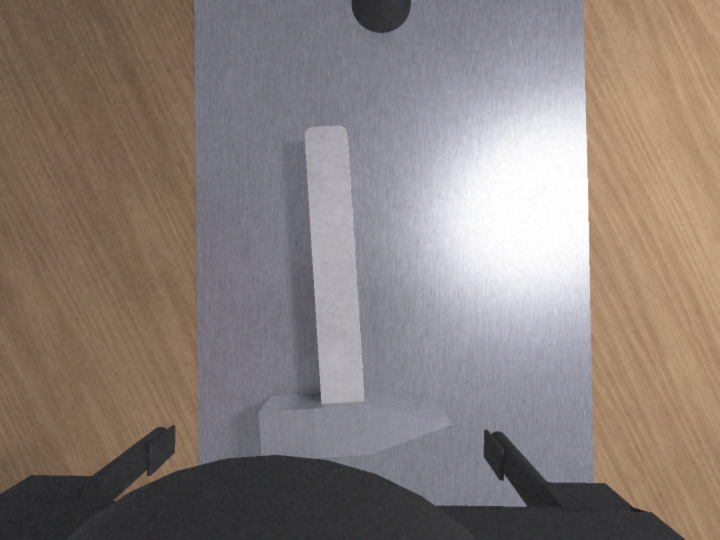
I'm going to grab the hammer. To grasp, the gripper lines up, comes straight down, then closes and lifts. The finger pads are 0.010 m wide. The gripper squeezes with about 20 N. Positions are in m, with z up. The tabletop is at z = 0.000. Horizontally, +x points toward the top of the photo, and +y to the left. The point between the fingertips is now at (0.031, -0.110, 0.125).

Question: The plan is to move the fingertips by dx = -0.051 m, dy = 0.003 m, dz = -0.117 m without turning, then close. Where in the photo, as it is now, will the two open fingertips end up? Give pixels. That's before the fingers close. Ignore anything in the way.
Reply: (259, 436) and (420, 439)

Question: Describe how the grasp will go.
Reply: It slips out as the fingers close.

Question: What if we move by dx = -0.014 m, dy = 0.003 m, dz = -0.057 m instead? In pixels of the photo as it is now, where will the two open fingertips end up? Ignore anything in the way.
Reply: (227, 415) and (439, 418)

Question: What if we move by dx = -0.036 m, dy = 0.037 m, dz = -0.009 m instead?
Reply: (87, 527) and (376, 531)
